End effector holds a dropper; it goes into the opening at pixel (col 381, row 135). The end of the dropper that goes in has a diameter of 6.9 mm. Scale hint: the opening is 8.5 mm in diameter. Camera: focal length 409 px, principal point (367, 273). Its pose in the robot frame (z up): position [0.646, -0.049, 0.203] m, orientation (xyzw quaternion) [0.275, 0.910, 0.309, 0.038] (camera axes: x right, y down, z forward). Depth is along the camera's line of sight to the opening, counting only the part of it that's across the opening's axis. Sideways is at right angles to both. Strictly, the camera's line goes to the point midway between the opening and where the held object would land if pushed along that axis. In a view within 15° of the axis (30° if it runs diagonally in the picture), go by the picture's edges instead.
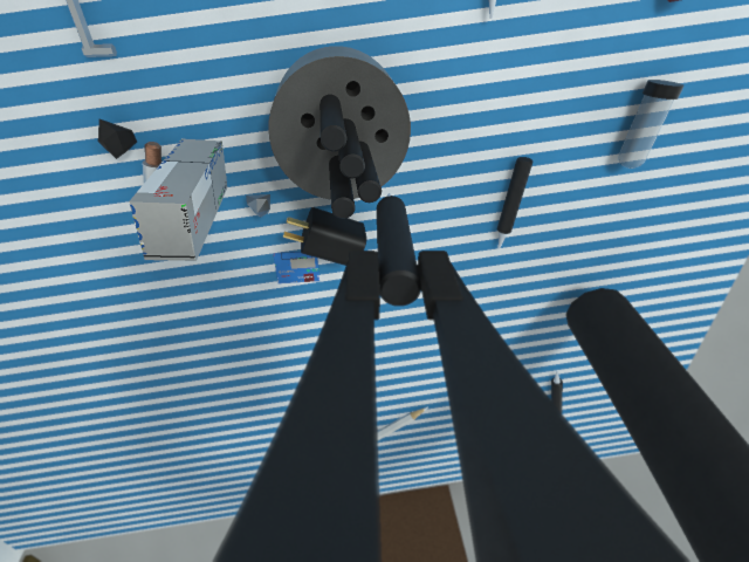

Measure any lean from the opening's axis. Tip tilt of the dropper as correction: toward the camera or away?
As correction, the tip should be tilted 7° toward the camera.

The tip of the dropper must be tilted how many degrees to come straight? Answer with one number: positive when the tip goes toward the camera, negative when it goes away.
+7°

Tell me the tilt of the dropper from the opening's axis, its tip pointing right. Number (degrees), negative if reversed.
4

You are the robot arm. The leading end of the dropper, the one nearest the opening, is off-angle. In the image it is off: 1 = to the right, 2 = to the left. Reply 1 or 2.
1

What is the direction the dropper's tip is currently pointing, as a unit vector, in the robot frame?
[-0.04, 0.14, -0.99]

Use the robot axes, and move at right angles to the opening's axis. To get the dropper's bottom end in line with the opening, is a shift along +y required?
Yes

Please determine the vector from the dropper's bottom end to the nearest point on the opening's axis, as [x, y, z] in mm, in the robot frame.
[-6.3, 3.6, 0.0]

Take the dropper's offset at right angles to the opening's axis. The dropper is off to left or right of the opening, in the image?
Left

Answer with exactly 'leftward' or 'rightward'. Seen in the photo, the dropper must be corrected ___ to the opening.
rightward

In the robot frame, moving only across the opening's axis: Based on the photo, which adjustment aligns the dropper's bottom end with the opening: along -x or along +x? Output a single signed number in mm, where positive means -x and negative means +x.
6.3
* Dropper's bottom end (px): (389, 194)
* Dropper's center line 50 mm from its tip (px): (394, 243)
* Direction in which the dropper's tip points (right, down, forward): [0.01, -0.51, 0.86]
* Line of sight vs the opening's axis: 19 degrees
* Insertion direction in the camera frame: [-0.10, -0.58, 0.81]
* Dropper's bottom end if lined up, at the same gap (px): (404, 193)
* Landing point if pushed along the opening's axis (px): (369, 136)
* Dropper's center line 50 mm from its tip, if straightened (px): (409, 255)
